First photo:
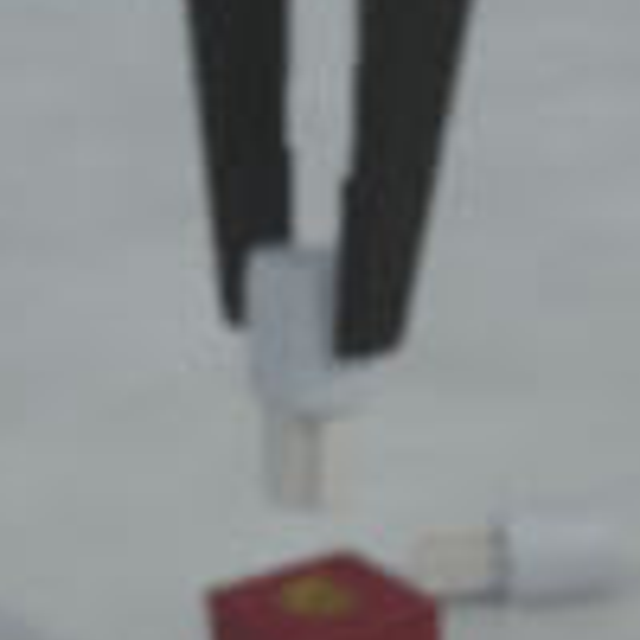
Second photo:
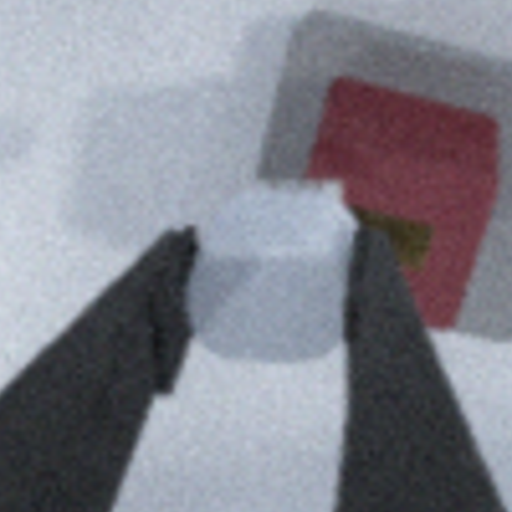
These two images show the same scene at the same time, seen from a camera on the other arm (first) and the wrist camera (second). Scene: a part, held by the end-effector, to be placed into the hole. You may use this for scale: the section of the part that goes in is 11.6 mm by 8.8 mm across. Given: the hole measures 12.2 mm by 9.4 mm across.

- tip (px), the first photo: [305, 500]
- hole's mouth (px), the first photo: [320, 596]
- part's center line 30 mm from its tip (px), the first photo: [312, 285]
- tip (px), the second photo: [296, 204]
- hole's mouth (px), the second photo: [385, 238]
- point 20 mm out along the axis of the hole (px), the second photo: [375, 311]
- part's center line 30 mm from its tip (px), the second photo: [271, 293]
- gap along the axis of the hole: 8.7 mm
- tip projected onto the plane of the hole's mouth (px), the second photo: [304, 176]
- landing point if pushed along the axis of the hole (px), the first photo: [309, 557]
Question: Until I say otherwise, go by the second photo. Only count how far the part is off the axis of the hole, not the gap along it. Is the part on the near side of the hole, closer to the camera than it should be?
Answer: Yes
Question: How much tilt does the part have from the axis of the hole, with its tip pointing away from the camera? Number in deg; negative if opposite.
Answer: 7.3
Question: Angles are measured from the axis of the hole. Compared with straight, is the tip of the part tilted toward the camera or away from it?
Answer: The tip is tilted 7.3° away from the camera.
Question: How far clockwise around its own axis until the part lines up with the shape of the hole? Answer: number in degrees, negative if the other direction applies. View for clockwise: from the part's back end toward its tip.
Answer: 15.5
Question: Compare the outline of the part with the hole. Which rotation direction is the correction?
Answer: Clockwise
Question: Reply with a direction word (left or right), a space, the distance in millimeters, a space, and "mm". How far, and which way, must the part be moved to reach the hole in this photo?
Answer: right 12.6 mm
